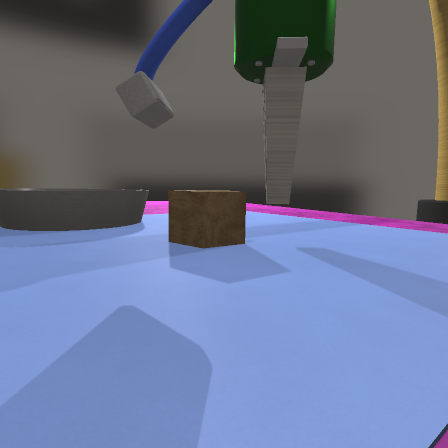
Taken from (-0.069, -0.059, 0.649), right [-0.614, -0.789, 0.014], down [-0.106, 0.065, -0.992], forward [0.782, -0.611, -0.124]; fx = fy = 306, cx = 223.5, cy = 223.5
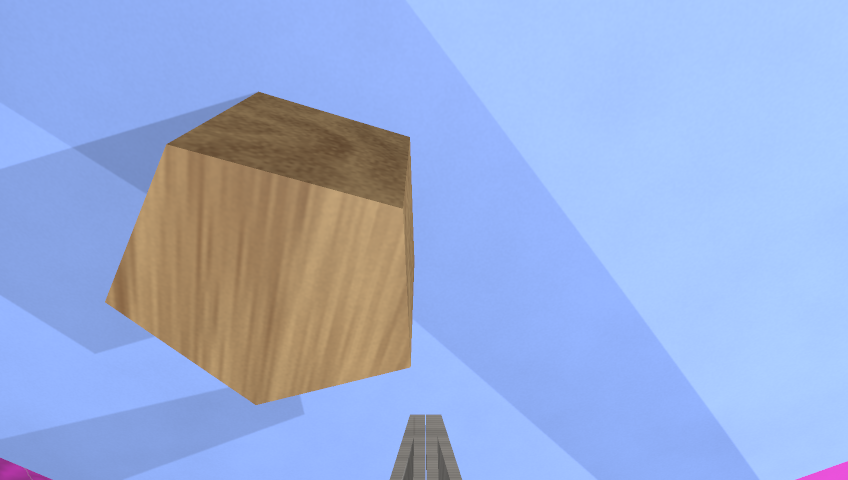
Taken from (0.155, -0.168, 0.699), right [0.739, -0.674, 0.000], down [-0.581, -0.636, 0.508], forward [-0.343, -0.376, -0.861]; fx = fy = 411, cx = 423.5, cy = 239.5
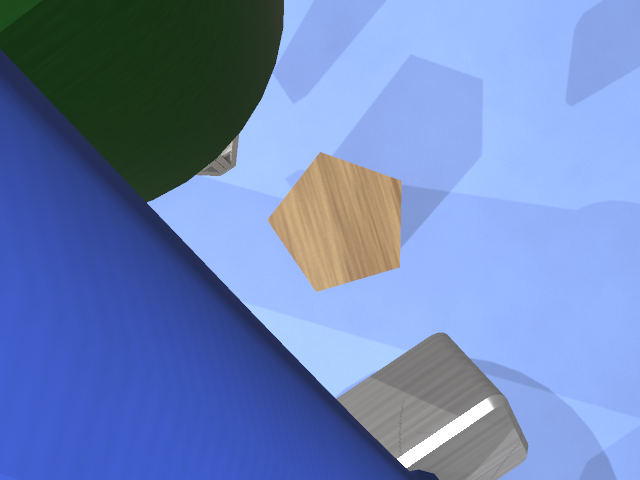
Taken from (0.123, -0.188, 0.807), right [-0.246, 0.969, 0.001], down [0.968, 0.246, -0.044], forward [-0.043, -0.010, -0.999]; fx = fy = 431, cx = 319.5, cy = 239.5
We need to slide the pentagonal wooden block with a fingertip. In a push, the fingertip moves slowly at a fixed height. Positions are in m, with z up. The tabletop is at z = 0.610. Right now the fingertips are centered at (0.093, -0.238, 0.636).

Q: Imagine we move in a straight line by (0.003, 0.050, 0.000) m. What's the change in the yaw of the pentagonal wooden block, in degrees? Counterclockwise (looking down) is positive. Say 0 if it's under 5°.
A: -26

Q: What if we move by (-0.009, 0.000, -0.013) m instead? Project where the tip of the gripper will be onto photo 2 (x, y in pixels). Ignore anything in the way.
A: (402, 406)

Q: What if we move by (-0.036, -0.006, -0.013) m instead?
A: (352, 455)

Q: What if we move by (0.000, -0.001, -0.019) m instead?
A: (428, 378)
